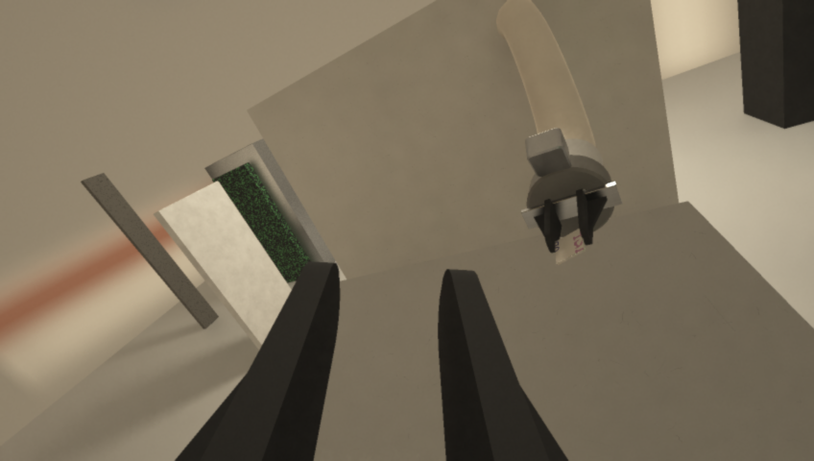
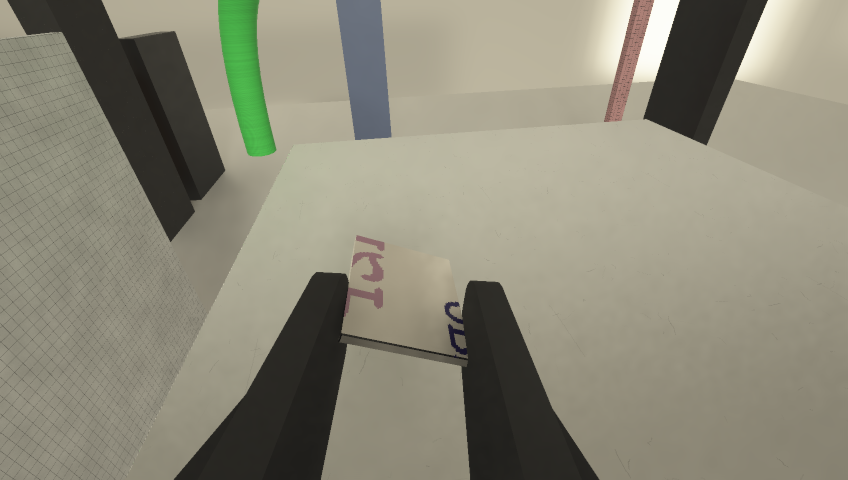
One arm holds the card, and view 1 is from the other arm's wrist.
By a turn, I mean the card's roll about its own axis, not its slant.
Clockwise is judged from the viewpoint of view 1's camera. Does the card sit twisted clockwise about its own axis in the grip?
No
